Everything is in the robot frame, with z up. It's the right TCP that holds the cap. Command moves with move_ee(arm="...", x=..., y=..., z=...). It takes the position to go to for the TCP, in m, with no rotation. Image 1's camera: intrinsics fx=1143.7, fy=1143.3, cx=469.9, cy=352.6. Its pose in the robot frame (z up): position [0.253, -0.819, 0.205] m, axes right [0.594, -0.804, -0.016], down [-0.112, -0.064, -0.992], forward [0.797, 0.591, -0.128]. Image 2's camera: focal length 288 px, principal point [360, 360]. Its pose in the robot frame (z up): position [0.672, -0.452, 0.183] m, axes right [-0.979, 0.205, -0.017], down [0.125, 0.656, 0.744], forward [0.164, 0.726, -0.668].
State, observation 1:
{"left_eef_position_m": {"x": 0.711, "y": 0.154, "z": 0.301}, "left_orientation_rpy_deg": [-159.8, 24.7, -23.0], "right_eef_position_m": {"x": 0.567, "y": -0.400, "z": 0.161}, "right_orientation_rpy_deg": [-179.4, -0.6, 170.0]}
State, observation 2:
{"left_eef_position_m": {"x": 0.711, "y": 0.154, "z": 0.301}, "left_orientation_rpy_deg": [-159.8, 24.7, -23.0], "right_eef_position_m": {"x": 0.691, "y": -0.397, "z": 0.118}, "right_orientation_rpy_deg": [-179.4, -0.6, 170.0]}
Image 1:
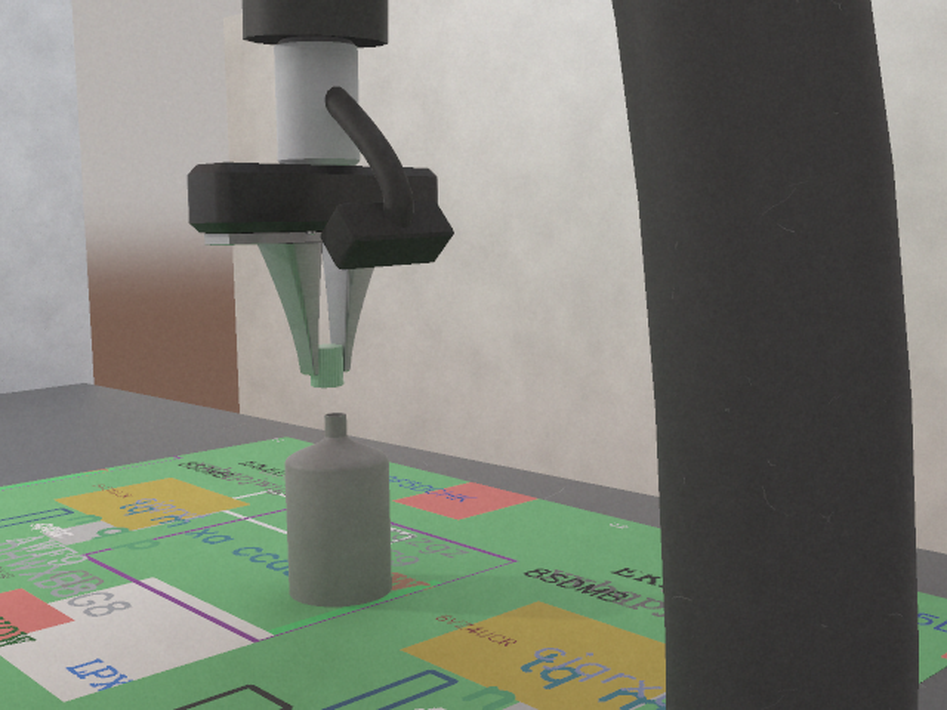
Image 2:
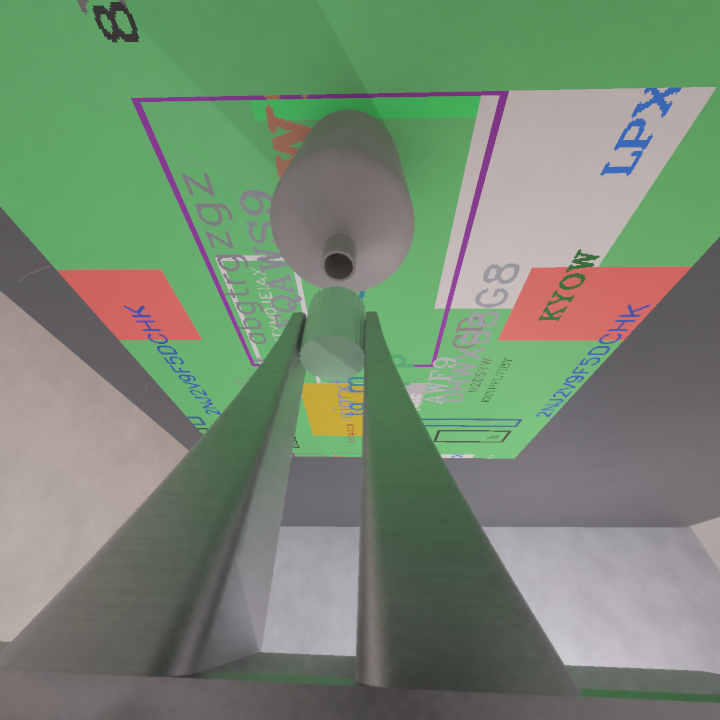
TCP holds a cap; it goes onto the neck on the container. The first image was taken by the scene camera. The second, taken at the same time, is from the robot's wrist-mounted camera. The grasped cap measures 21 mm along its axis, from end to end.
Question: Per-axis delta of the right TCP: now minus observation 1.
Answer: {"x": 0.124, "y": 0.003, "z": -0.043}
